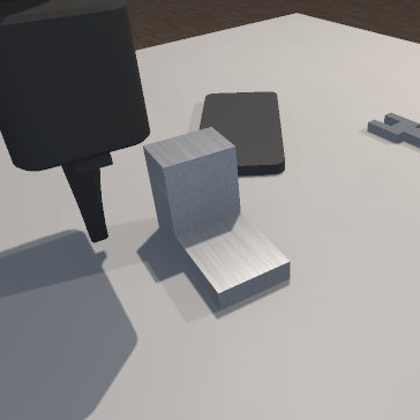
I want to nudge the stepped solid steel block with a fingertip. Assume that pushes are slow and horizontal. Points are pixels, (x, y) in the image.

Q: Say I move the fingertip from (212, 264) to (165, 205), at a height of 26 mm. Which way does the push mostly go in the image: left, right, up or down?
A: up

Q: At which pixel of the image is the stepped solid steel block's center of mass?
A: (204, 207)

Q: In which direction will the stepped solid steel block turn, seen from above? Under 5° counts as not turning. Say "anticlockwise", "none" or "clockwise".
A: clockwise
